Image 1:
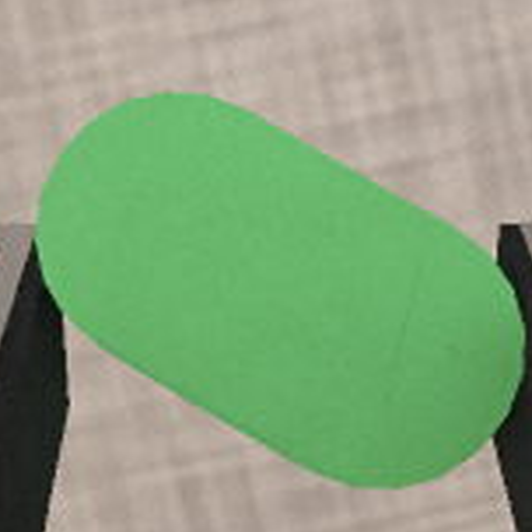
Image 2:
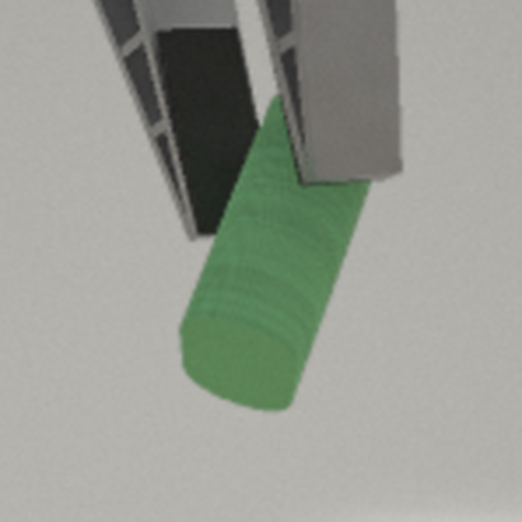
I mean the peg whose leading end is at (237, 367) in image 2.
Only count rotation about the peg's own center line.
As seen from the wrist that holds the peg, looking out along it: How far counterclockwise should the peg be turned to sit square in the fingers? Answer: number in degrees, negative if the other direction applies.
31

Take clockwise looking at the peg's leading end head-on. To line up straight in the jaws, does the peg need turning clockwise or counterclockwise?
clockwise
